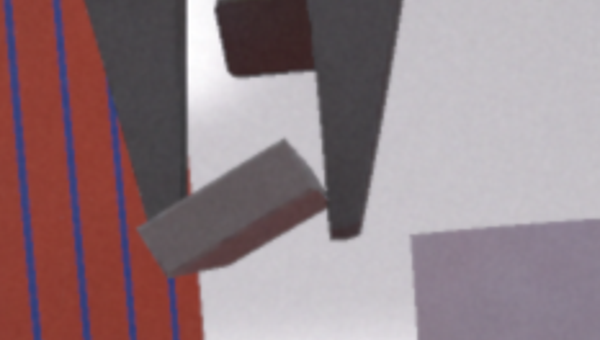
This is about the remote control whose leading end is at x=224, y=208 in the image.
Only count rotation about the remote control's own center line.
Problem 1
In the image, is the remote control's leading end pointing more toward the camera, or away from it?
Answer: Toward
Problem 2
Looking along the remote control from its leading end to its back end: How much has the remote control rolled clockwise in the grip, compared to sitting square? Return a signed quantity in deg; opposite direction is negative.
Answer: -26
